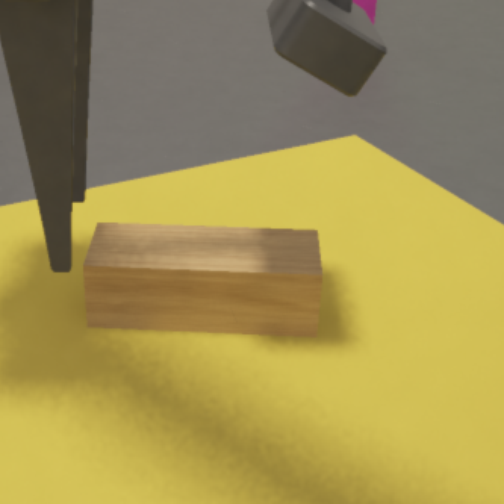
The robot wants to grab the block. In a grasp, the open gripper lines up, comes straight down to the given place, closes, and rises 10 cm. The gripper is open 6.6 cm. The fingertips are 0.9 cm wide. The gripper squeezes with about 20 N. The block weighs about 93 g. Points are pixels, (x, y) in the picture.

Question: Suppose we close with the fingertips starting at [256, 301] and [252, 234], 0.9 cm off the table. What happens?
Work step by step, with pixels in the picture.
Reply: Way in: a finger hits the block at [266, 256].
Answer: A finger hits the block on the way in.
